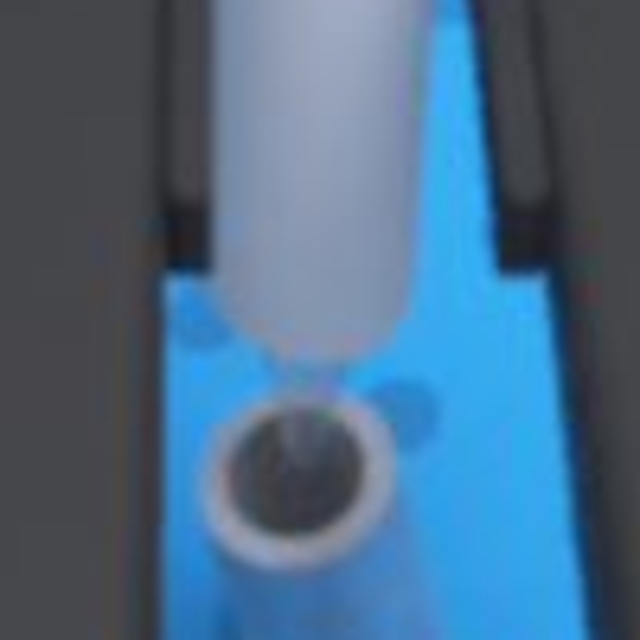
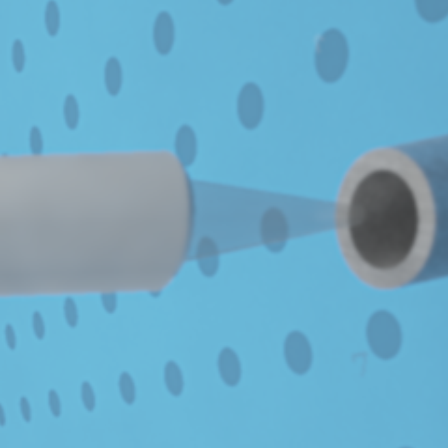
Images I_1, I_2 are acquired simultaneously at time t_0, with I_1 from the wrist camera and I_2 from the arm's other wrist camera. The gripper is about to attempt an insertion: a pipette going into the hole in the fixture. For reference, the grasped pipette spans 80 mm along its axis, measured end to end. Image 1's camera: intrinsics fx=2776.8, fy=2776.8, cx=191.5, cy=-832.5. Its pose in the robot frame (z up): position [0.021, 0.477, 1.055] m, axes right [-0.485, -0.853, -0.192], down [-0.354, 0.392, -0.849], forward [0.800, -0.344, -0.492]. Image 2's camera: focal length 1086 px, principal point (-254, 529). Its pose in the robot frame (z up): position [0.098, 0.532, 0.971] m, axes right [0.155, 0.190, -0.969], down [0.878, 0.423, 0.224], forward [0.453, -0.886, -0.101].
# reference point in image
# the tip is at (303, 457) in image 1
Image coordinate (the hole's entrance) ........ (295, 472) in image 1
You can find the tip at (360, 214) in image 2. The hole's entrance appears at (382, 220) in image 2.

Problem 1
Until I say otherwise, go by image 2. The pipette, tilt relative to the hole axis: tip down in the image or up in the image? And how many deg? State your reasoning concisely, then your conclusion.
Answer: Tip at (360, 214)
30 mm back along its center line: (31, 226)
If it were straight, that would be at (47, 281)
The difference has a component of 58.3 px up in the image
At about 11.49 px/mm, that's 58.3 / 11.49 = 5.1 mm
Its rear end leans asin(5.1 / 30) = 10° that way, so its tip points down in the image
So: 10° down
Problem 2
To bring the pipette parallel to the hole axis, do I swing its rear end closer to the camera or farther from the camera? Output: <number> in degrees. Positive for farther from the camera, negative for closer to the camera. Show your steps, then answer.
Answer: If it were straight, the pipette would be seen about 53° from end-on
It's seen about 59° from end-on
Its rear end leans 59 - 53 = 6° farther from the camera, so its tip points closer to the camera
So: -6
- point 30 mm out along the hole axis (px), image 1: (204, 147)
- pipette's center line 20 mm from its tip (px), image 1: (311, 252)
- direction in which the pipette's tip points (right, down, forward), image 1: [0.00, 0.84, 0.54]
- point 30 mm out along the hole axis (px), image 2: (70, 286)
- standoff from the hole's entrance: 1.9 mm
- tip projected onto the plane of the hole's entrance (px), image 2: (378, 211)
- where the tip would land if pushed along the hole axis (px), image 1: (309, 476)
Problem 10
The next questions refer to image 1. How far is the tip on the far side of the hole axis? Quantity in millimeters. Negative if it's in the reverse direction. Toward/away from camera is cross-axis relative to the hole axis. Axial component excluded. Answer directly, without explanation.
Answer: -0.5
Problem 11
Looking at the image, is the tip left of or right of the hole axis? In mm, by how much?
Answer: 0.7 mm right
